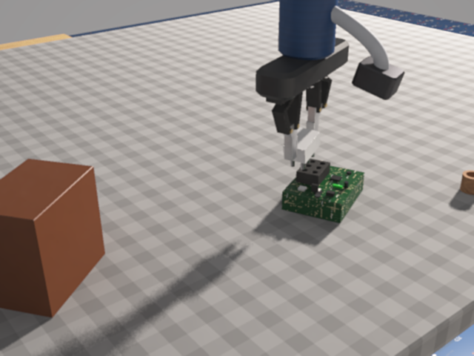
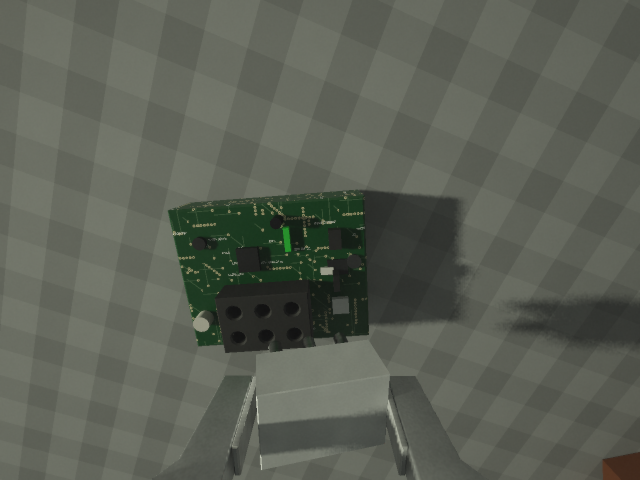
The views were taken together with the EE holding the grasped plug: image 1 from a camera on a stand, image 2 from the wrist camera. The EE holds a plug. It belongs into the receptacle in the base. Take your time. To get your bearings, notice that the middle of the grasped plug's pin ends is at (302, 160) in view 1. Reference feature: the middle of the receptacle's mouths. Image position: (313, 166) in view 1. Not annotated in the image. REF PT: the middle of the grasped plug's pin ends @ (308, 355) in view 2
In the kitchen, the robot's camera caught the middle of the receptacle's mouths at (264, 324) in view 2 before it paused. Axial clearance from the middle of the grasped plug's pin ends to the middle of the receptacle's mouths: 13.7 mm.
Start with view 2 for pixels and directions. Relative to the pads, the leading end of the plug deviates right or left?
Left

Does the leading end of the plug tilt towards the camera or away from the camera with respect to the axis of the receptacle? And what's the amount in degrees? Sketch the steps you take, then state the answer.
Leading end at (308, 355)
20 mm back along its center line: (319, 396)
If it were straight, that would be at (305, 398)
The difference has a component of 3.1 px towards the camera
At about 2.64 px/mm, that's 3.1 / 2.64 = 1.2 mm
Its tail end leans asin(1.2 / 20) = 3° that way, so its leading end points away from the camera
Answer: Away, 3°

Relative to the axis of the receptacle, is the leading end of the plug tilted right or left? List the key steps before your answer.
Leading end at (308, 355)
20 mm back along its center line: (319, 396)
If it were straight, that would be at (305, 398)
The difference has a component of 13.0 px right
At about 3.22 px/mm, that's 13.0 / 3.22 = 4.0 mm
Its tail end leans asin(4.0 / 20) = 12° that way, so its leading end points left
Answer: Left

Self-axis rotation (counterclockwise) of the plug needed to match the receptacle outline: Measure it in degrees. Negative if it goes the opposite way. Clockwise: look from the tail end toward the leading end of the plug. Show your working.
Across its leading end, its midline runs from (271, 360) to (343, 351)
Matched to the receptacle, that would run from (271, 363) to (343, 348)
So it's rolled about 4° clockwise
Answer: 4

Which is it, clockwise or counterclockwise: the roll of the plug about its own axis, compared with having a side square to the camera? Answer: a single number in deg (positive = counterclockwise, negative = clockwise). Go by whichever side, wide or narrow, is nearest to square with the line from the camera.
-12

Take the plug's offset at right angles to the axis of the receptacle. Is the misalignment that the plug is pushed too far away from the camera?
Yes

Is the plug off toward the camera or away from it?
away

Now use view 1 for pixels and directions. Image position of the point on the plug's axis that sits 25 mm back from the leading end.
(301, 141)

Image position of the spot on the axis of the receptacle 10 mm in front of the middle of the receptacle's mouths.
(313, 158)

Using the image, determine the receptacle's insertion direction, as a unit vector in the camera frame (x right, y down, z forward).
[0.01, 0.89, 0.46]

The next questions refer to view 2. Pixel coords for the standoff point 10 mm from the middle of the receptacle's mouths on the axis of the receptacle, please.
(260, 338)

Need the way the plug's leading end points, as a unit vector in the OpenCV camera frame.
[-0.21, -0.25, 0.94]

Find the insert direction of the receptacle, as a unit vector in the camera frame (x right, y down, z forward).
[0.00, -0.28, 0.96]

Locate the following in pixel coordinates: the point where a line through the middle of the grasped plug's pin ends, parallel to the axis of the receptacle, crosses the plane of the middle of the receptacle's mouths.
(309, 334)

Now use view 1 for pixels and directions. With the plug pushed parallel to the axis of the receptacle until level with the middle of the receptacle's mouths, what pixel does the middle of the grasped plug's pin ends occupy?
(302, 172)
